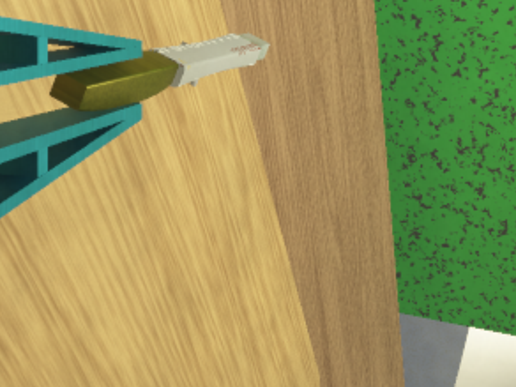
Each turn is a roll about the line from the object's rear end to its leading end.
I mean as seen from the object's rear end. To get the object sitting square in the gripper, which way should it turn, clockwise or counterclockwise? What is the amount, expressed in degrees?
Counterclockwise, 24°
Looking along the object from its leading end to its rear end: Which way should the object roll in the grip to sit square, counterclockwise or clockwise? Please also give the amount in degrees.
Clockwise, 24°
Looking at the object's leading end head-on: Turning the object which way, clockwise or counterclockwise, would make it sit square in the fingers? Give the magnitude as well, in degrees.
Clockwise, 24°
